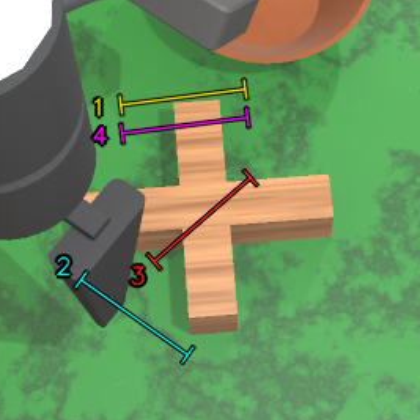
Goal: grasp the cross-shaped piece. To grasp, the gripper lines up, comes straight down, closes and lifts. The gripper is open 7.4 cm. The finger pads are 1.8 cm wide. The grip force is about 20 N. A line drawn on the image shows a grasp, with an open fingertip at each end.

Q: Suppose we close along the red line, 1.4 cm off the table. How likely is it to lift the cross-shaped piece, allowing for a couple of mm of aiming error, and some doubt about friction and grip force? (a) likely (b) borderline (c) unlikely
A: c
